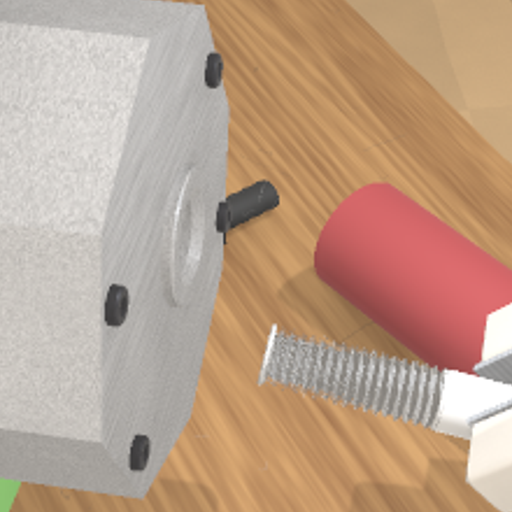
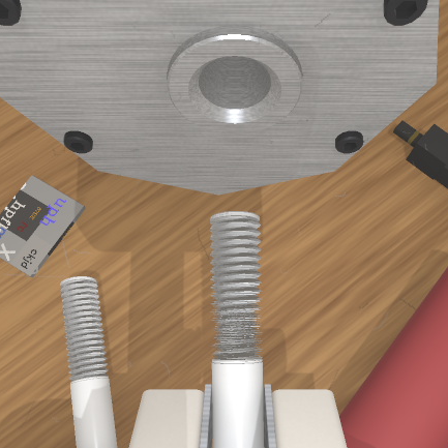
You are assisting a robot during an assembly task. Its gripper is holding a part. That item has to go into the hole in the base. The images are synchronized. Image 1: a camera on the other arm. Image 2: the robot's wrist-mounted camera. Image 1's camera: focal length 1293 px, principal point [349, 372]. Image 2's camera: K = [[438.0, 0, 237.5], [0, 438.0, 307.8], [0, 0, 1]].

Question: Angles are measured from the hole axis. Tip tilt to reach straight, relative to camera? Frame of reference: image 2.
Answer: 11.2° away from the camera.

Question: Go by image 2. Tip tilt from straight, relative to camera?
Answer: 11.2° toward the camera.

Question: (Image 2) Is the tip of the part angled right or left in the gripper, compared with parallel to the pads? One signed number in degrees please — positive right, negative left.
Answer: -0.9

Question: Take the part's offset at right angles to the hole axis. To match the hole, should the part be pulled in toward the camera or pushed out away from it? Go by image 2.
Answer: Pulled in

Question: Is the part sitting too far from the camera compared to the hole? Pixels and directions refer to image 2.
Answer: Yes

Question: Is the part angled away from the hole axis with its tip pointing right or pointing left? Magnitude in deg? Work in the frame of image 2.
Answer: left, 0.9°
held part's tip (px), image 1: [264, 354]
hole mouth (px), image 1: [192, 237]
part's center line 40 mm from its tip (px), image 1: [475, 408]
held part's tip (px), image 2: [235, 217]
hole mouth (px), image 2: [234, 93]
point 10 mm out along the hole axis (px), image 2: [234, 141]
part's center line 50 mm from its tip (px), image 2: [238, 435]
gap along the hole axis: 12 mm
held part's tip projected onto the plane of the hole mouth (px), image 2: [235, 172]
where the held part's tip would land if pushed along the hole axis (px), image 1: [202, 345]

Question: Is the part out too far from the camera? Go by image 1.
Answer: Yes

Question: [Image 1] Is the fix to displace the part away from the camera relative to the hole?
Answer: No
